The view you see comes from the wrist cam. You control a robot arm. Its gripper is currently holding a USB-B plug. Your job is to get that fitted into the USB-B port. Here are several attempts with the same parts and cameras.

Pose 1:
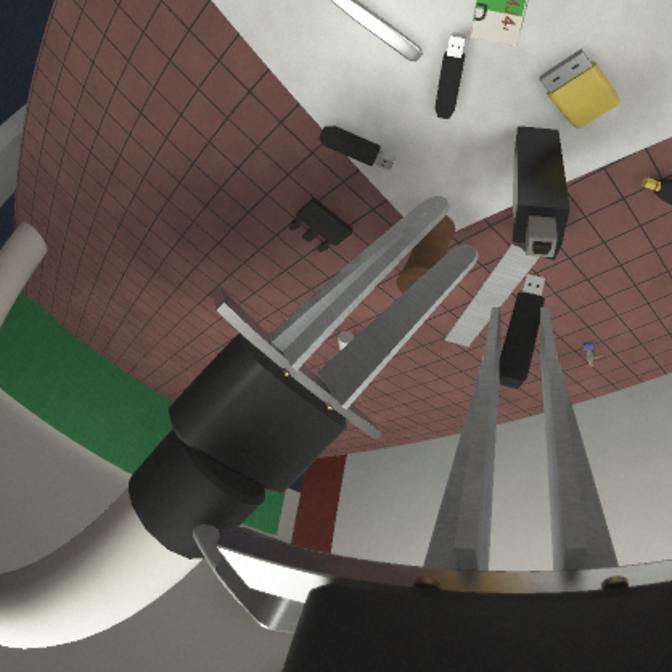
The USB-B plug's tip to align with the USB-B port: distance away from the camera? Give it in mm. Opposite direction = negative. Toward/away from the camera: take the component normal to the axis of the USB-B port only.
0.5
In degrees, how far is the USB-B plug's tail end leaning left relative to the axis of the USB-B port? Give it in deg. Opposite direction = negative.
12
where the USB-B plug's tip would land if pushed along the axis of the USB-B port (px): (534, 247)

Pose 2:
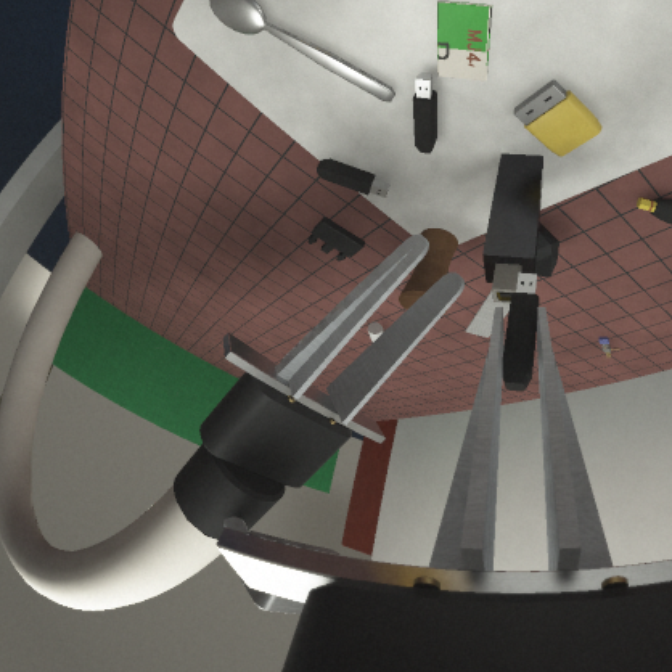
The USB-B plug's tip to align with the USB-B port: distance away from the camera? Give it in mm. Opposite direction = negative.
26.4
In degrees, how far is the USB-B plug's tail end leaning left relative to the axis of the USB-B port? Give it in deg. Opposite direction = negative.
1
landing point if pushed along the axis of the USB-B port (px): (528, 268)

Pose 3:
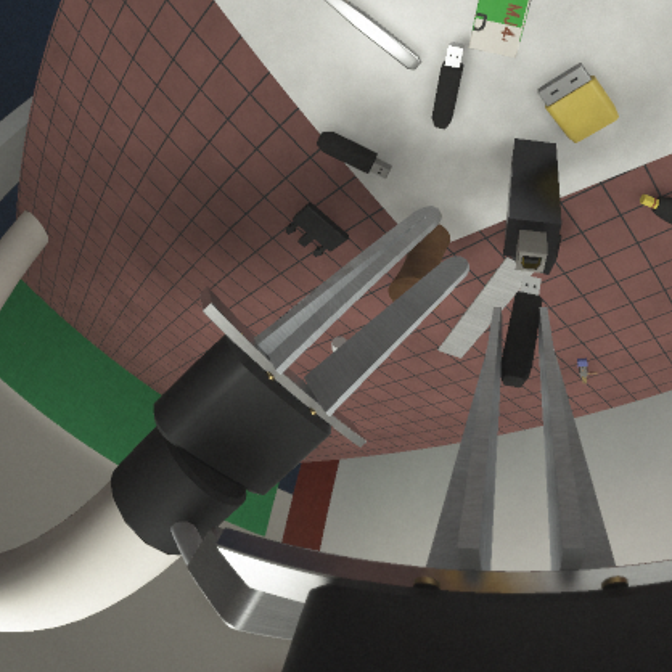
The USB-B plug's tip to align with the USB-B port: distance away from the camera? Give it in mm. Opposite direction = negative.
1.9
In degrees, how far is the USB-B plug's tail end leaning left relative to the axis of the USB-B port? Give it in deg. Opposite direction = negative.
6
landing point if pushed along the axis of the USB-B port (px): (531, 260)

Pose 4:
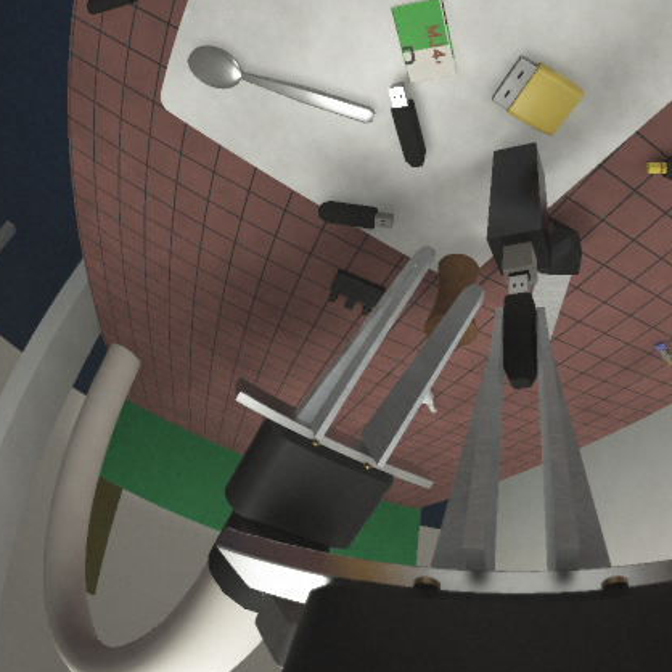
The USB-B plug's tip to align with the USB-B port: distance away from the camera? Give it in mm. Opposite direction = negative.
-0.1
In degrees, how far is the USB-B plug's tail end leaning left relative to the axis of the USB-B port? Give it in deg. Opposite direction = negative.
0
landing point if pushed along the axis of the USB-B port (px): (520, 277)

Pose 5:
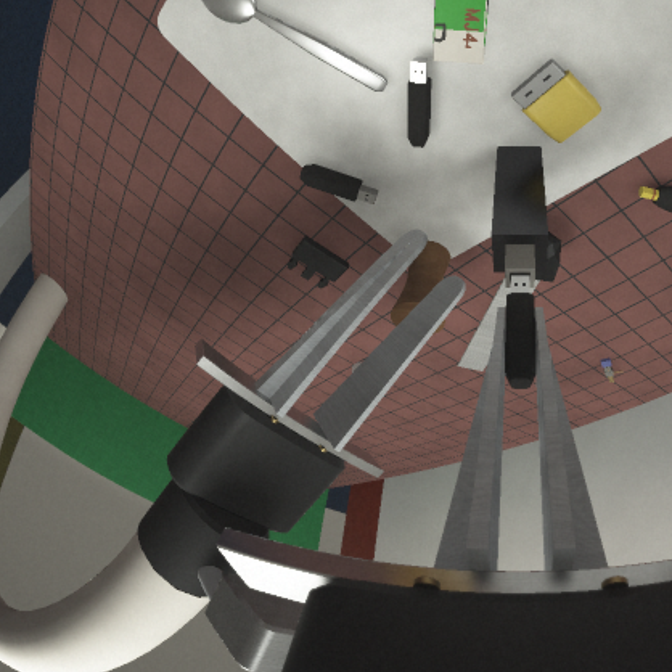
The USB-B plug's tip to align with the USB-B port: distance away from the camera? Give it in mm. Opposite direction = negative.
0.0
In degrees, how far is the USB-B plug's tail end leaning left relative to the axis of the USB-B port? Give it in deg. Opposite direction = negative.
0
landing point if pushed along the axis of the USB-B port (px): (520, 278)

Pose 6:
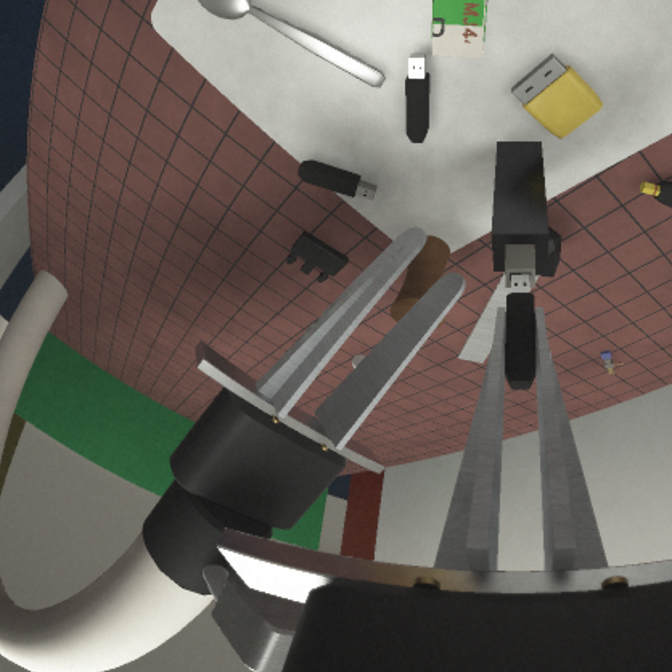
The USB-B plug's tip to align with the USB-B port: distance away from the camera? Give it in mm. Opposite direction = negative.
-0.1
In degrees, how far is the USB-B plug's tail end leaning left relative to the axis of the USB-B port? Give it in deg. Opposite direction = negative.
0
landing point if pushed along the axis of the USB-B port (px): (520, 279)
